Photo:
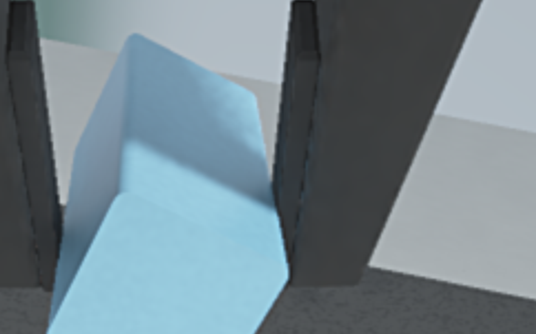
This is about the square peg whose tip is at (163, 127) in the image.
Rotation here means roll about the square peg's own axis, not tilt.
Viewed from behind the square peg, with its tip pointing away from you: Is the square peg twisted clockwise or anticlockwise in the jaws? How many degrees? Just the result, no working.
27° clockwise

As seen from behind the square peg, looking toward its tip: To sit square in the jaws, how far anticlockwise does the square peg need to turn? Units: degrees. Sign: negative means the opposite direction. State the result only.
27
